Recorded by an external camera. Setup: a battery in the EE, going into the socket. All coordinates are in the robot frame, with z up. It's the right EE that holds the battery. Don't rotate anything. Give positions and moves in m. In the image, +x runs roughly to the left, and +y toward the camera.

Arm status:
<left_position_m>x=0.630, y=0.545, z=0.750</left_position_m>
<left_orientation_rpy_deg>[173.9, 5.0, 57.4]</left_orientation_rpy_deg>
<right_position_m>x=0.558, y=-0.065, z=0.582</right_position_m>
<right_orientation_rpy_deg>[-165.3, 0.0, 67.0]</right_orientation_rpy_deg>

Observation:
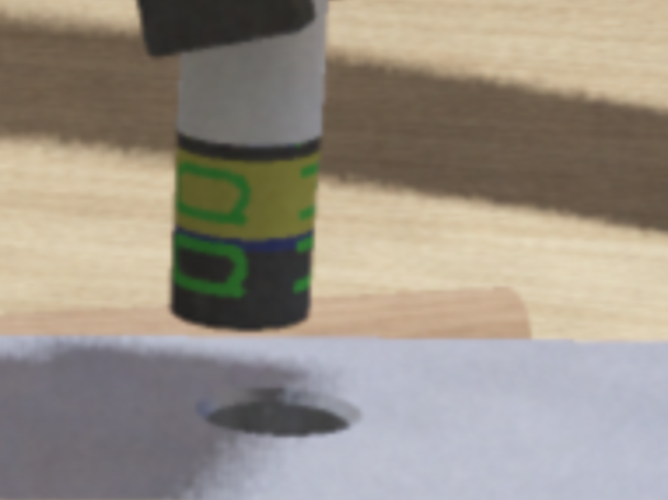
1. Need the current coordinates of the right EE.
x=0.558, y=-0.065, z=0.582
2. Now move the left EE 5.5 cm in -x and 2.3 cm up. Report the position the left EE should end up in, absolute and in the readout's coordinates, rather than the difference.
x=0.575, y=0.545, z=0.773
